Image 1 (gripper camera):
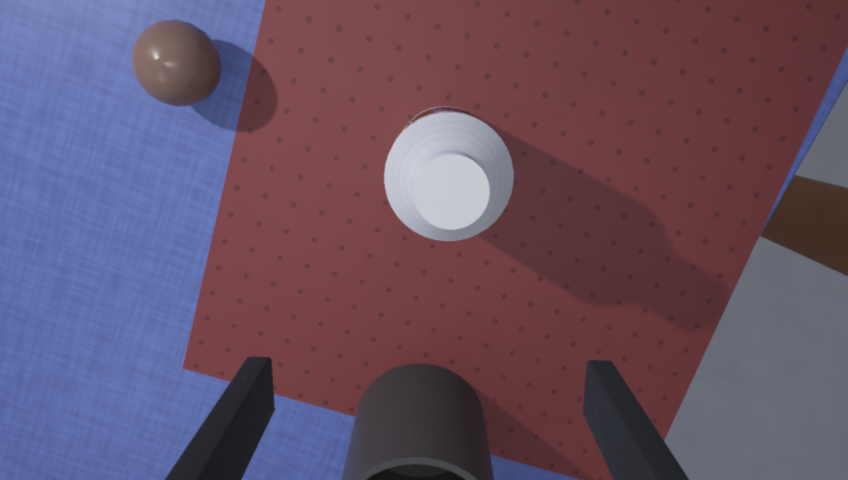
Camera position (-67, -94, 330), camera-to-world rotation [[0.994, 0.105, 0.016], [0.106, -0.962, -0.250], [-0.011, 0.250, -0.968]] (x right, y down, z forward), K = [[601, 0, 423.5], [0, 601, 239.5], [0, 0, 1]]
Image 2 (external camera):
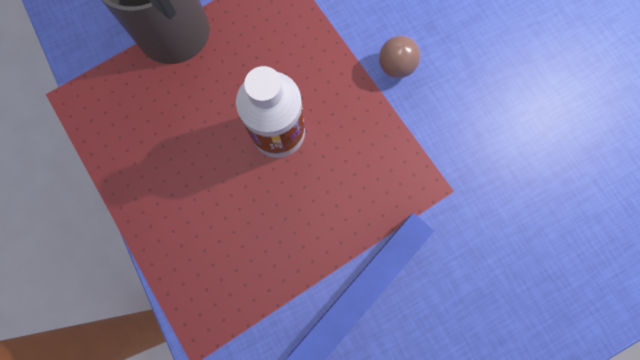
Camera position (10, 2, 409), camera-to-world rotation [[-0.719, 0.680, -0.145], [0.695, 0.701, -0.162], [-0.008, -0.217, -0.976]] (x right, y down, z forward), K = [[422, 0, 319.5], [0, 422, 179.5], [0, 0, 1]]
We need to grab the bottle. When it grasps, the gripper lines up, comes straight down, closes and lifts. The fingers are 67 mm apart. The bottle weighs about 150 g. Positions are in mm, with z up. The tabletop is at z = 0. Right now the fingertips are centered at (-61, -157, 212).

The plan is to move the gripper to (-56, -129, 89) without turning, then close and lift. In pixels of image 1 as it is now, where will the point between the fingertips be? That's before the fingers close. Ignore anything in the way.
(448, 177)

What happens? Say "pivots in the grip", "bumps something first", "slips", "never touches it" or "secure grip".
secure grip

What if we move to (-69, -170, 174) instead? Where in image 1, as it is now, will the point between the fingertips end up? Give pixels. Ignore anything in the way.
(395, 357)

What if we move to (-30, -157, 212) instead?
(567, 397)

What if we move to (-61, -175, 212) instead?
(419, 456)
